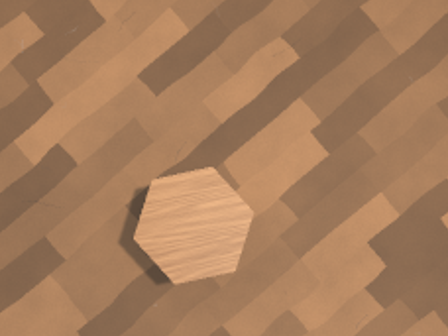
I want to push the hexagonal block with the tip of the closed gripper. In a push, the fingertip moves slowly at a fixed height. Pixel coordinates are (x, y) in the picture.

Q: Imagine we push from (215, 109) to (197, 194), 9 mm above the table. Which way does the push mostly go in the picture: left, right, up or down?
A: down

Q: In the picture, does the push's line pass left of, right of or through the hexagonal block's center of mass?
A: Through it

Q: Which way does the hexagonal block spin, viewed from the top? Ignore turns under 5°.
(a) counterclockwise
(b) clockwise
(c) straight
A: c
